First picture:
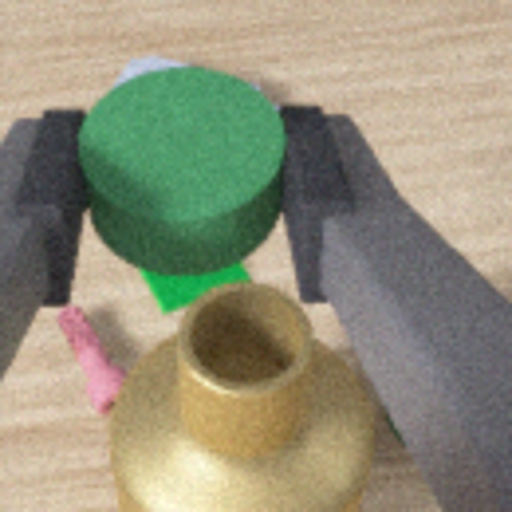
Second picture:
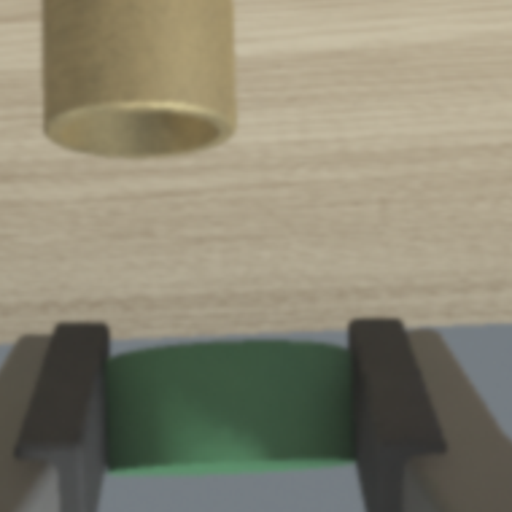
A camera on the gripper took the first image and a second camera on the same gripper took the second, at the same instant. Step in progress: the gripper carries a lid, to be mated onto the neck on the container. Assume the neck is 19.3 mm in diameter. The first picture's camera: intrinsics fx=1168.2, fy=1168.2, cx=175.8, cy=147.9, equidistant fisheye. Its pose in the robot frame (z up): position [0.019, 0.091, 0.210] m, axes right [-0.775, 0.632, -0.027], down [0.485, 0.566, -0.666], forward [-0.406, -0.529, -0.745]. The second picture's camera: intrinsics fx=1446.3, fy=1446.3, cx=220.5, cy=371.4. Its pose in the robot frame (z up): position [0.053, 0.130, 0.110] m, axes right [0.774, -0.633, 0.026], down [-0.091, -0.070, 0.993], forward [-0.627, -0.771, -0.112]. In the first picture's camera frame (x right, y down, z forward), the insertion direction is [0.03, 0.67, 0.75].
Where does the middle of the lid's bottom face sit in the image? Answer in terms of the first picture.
(185, 198)
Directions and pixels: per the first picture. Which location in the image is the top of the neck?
(245, 335)
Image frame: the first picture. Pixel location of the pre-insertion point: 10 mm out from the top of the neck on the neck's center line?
(247, 296)
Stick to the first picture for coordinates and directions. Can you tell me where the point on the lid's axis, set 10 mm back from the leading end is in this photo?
(181, 147)
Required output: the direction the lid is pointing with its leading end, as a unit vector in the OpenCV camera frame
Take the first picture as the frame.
[0.04, 0.66, 0.75]
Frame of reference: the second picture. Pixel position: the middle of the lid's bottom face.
(227, 357)
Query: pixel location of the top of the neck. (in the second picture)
(140, 134)
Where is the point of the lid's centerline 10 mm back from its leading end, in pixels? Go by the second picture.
(231, 453)
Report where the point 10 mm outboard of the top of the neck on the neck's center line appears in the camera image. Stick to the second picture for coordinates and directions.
(142, 232)
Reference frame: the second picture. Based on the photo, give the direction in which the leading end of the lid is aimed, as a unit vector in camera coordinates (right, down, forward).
[-0.04, -0.99, 0.11]
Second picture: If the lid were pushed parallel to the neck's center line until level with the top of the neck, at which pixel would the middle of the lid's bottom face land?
(221, 152)
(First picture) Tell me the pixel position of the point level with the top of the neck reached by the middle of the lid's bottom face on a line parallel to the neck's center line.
(188, 292)
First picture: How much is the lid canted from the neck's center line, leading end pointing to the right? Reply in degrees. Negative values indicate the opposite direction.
1
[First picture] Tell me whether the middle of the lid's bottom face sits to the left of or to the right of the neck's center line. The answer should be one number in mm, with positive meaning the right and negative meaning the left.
-8.3
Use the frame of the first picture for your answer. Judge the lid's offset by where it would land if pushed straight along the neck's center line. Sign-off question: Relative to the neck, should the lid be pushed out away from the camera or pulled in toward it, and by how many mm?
In toward the camera, 7.5 mm
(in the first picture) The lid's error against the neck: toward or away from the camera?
Away
